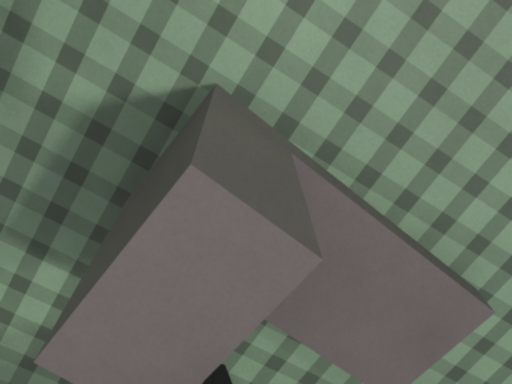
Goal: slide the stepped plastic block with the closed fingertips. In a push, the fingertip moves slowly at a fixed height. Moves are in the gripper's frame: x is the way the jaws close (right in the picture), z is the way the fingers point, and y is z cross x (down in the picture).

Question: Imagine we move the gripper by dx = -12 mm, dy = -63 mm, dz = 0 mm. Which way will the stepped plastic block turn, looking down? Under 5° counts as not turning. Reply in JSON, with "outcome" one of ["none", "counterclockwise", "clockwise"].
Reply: {"outcome": "clockwise"}
